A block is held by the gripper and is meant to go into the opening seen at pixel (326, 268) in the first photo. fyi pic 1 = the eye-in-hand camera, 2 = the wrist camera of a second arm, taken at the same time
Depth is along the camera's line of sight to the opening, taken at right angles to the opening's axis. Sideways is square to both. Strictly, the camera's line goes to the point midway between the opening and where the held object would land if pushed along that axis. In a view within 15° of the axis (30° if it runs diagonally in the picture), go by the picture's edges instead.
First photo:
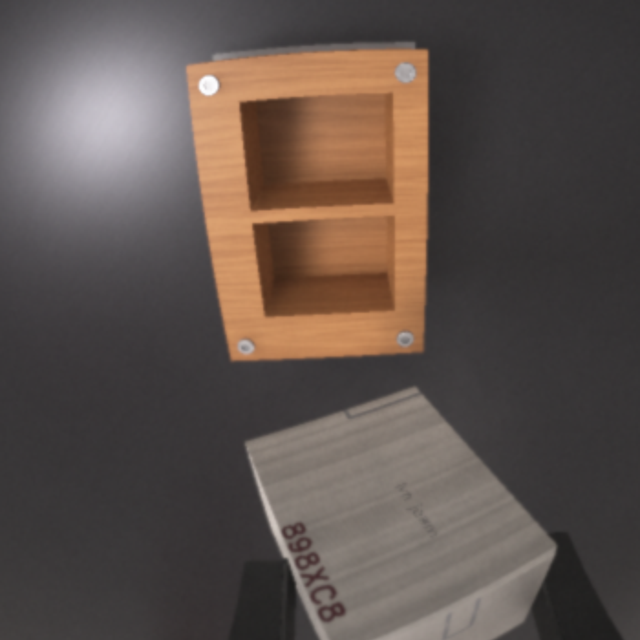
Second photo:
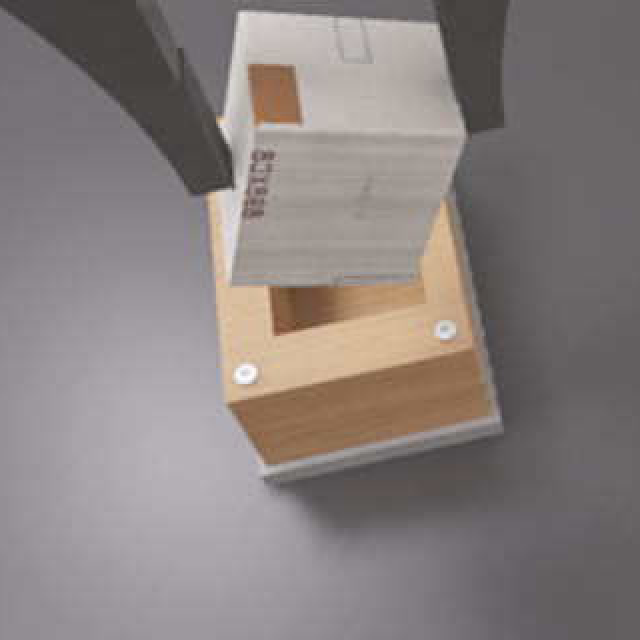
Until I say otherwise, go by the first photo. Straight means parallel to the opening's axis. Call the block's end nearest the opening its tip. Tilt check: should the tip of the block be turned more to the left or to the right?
right

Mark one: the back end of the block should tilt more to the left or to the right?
left

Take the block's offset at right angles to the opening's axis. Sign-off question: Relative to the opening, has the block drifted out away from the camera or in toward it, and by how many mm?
Out away from the camera, 21.7 mm

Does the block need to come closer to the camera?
Yes.

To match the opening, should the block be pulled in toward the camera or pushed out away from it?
Pulled in

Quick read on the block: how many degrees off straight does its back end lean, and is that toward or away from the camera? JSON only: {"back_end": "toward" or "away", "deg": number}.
{"back_end": "toward", "deg": 2}

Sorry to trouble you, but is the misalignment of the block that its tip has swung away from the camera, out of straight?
Yes

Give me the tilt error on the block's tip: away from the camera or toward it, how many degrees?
Away from the camera, 2°

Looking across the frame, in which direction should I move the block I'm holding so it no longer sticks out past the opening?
To the left.

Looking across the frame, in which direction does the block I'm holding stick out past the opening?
To the right.

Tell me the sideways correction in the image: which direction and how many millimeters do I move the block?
Left, 3.4 mm
